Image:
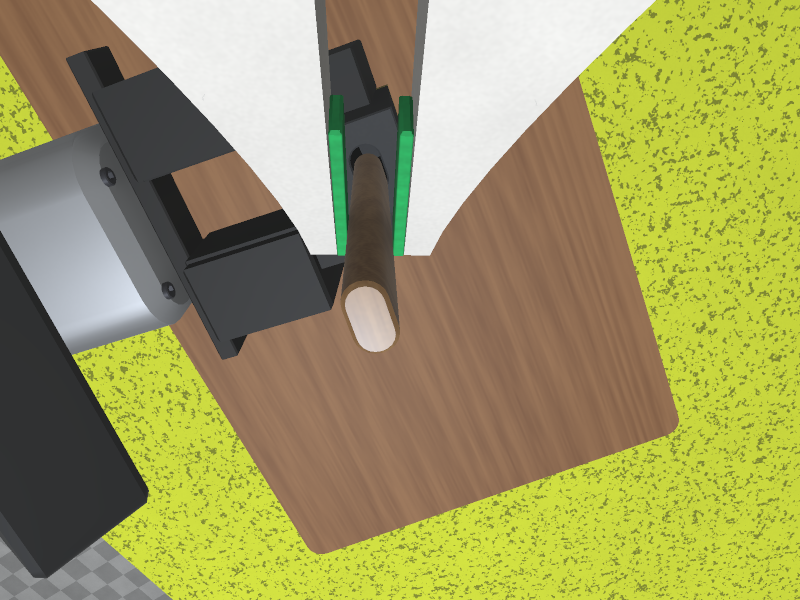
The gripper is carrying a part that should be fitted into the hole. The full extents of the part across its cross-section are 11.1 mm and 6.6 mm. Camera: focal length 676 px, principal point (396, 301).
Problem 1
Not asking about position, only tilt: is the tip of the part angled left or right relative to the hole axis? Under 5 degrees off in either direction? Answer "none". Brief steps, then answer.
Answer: Tip at (371, 175)
50 mm back along its center line: (370, 248)
If it were straight, that would be at (370, 248)
The difference has a component of 0.0 px left
At about 5.87 px/mm, that's 0.0 / 5.87 = 0.0 mm
Its tail end leans asin(0.0 / 50) = 0° that way
Answer: none
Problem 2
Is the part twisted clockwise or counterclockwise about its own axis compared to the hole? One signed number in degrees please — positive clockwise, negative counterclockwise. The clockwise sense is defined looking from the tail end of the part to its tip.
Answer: 2
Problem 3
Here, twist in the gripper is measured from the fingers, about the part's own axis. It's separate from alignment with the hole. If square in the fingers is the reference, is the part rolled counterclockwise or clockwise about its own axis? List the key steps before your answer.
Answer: Across its tip, its midline runs from (360, 179) to (381, 172)
Square in the fingers, that would run from (359, 175) to (382, 176)
So it's rolled about 18° counterclockwise
Answer: counterclockwise
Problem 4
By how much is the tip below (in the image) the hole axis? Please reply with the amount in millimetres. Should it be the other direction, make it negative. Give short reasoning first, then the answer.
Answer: Tip at (371, 175), hole at (368, 169)
Gap along the axis ≈ 0.2 mm
Pushed straight in, it lands at (371, 175)
Its miss has a component of 5.8 px toward the bottom of the picture
Scale that way ≈ 4.17 px/mm
Offset = 5.8 / 4.17 = 1.4 mm
Answer: 1.4
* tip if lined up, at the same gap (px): (368, 170)
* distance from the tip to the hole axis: 1.5 mm
